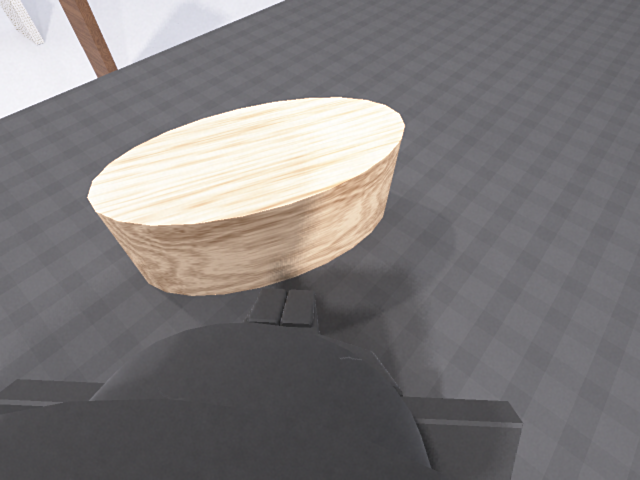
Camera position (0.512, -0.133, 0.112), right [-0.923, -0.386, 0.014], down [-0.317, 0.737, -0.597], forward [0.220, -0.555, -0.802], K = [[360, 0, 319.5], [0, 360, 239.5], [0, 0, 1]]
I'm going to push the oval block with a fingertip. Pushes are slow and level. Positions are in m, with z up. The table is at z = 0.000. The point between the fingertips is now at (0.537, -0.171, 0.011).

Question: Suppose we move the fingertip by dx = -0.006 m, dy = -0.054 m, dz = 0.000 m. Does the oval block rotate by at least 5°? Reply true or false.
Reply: true

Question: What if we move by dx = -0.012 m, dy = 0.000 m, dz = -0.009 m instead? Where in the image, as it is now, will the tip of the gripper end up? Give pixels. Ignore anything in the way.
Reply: (323, 350)

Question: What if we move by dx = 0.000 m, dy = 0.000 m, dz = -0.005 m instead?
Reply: (288, 332)

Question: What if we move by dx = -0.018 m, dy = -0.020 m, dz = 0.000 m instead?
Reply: (366, 291)

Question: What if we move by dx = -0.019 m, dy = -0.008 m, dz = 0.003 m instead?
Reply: (356, 320)
